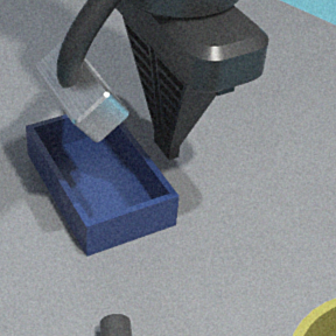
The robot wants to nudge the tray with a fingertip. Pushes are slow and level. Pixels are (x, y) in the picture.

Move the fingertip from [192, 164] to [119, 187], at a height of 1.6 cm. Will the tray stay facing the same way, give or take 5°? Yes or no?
No

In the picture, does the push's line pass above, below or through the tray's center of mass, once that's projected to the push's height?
Below it

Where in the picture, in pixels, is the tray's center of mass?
[98, 177]

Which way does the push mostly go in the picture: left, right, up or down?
left
